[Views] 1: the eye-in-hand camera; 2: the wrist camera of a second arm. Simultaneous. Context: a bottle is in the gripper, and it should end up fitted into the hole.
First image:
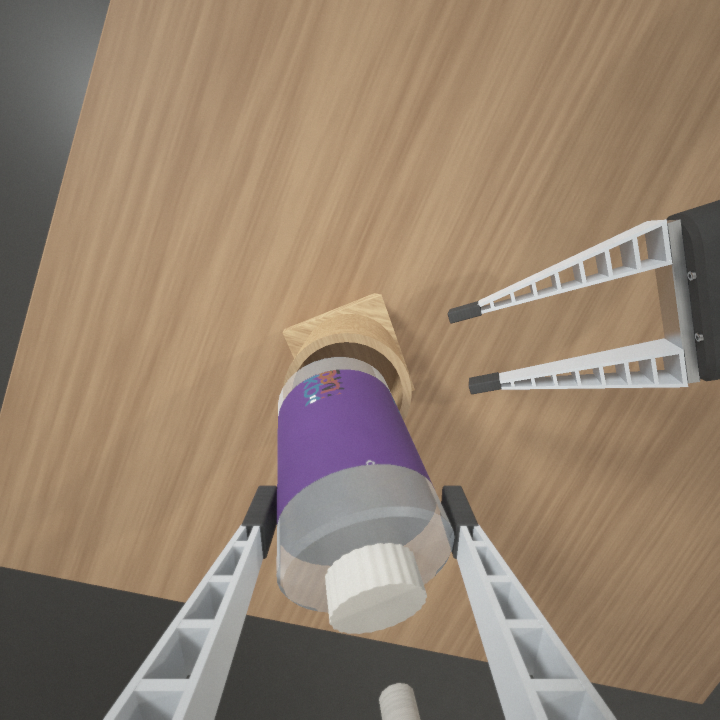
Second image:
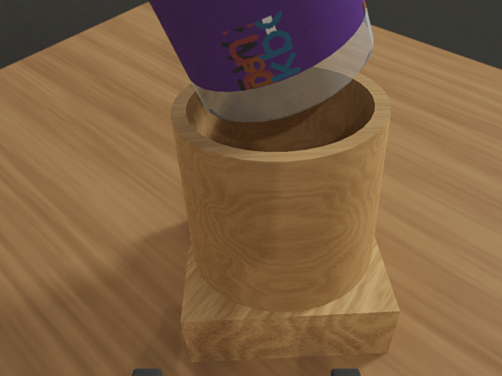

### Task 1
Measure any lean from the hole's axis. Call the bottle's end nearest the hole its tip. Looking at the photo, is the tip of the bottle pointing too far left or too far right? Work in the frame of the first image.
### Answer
It's pointing too far left.

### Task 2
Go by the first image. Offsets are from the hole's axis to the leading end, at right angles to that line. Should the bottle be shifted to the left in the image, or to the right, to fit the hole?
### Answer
It should be shifted to the right.

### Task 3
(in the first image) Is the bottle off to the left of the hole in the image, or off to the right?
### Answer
It's off to the left.

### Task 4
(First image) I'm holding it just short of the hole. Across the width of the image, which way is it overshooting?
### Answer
To the left.

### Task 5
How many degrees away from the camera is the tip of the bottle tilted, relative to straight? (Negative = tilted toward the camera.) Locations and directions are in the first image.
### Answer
-13.4°
